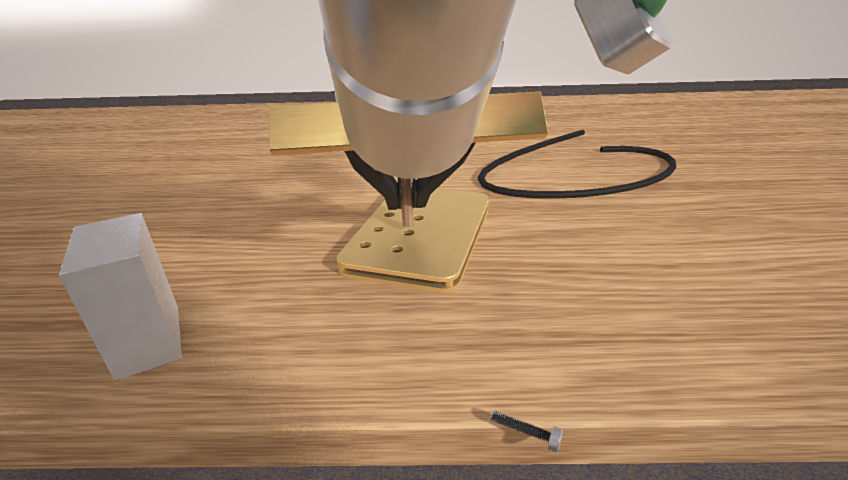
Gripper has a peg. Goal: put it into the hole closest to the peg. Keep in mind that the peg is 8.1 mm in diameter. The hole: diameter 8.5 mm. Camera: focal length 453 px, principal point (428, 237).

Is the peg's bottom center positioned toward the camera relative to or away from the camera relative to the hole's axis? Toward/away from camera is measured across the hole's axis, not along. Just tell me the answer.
away

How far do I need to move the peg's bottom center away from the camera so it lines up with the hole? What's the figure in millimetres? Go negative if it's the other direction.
-4

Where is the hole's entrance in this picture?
(408, 232)

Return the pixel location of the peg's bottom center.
(408, 224)

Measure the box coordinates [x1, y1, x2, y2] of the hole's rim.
[402, 229, 414, 235]

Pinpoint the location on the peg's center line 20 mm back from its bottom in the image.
(406, 199)

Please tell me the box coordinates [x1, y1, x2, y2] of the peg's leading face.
[402, 221, 413, 226]

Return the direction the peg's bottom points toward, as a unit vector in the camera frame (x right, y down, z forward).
[0.03, 0.86, 0.50]

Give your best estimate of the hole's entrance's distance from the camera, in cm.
33.1 cm

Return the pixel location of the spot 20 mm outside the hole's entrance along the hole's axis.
(407, 207)

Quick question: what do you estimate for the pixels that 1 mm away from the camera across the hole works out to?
0.7

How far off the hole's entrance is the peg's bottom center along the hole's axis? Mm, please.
5 mm

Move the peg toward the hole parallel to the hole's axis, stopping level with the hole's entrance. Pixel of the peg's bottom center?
(408, 230)

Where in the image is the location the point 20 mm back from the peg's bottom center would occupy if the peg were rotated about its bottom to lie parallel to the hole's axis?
(406, 199)

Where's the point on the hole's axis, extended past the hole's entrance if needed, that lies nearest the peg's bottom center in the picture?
(408, 226)
